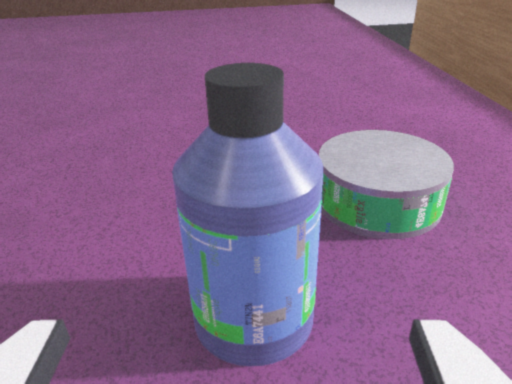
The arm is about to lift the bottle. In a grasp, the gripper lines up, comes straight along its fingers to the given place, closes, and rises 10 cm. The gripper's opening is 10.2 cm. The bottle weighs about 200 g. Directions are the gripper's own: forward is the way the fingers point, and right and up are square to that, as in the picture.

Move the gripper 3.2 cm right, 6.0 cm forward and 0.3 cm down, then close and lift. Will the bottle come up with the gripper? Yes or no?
No
